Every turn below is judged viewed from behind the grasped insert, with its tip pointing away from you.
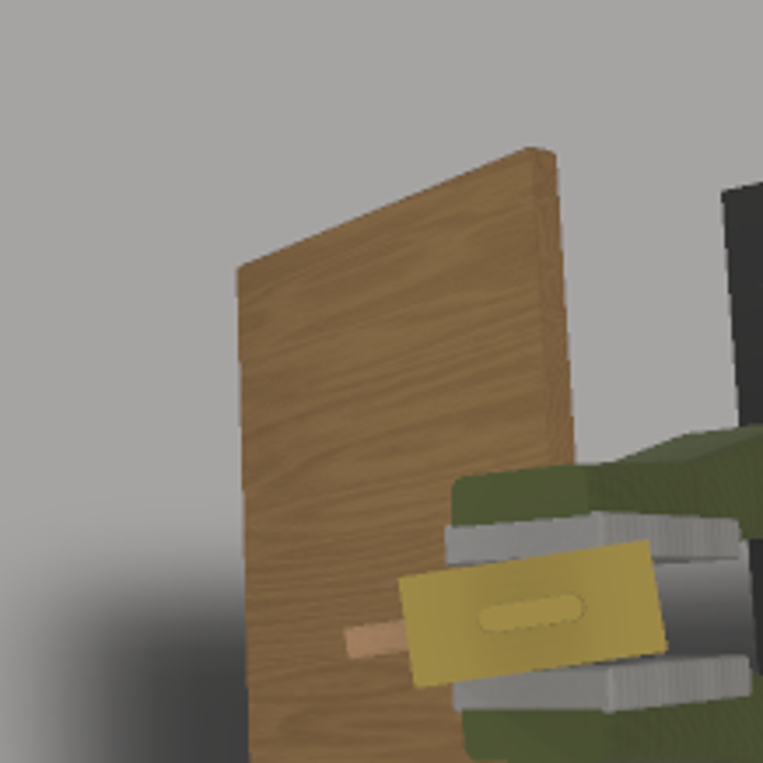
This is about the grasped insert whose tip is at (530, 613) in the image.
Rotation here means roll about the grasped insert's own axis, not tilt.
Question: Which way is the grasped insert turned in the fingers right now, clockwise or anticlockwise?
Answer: Clockwise
